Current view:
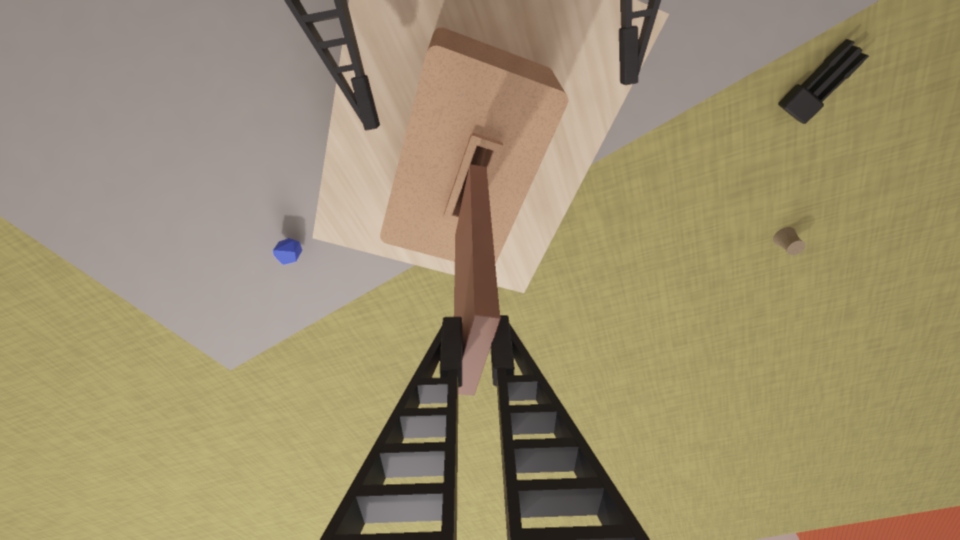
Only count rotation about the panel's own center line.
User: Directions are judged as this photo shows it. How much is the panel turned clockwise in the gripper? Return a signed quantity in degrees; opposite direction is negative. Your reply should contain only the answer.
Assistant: +13
